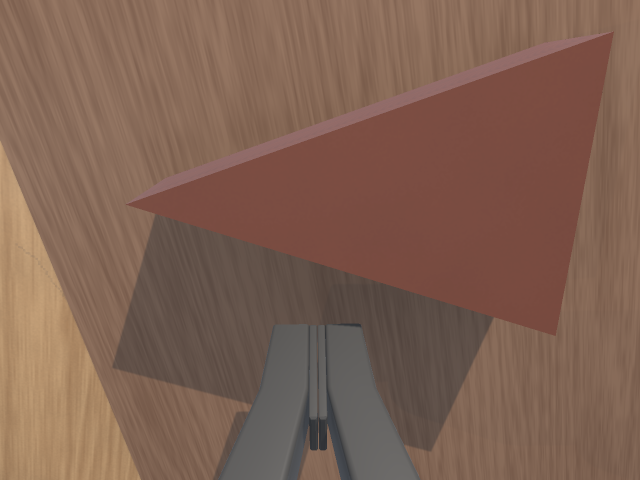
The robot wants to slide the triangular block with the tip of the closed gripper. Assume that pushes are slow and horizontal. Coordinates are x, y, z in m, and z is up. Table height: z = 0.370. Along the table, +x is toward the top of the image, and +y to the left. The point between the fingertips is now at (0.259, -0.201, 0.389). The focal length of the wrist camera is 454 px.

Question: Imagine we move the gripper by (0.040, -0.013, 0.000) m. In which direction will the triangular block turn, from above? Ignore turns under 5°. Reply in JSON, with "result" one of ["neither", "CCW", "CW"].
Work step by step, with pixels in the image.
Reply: The push goes from (317, 341) to (368, 200).
In the image, it goes mostly up.
The center of mass is at (416, 187). Projected to the push's height, it's at (419, 191).
The push's line passes left of the center of mass.
Pushing up, left of the center of mass, turns it clockwise.
Answer: {"result": "CW"}
